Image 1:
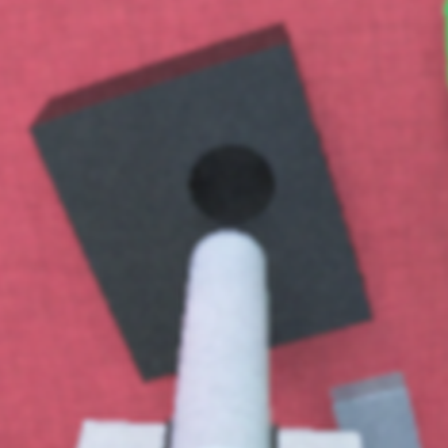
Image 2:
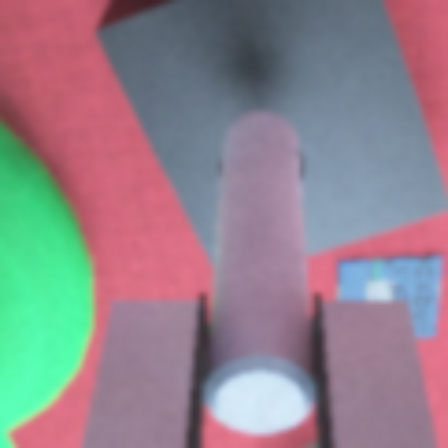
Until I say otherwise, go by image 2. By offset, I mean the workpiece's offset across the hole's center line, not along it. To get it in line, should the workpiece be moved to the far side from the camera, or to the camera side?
To the far side from the camera, 12.2 mm.
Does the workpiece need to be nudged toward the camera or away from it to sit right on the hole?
Away from it
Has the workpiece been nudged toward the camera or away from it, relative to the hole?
Toward it
